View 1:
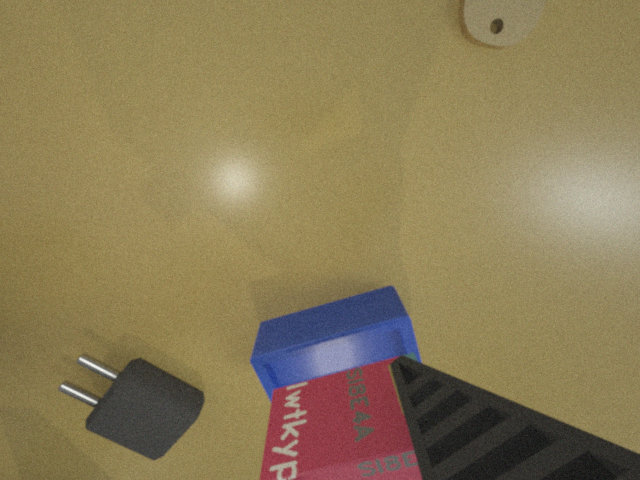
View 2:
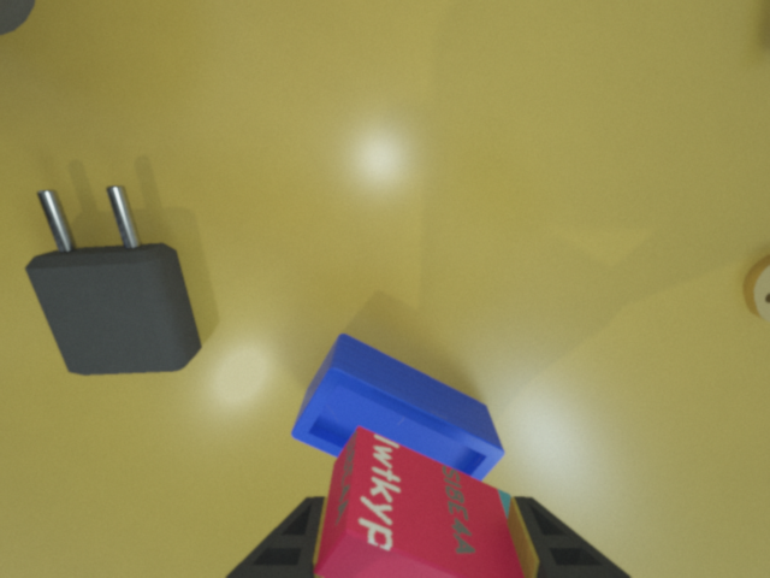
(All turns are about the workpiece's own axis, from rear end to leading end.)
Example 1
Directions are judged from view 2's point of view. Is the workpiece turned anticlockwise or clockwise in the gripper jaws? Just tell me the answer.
clockwise
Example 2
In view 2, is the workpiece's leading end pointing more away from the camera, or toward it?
away
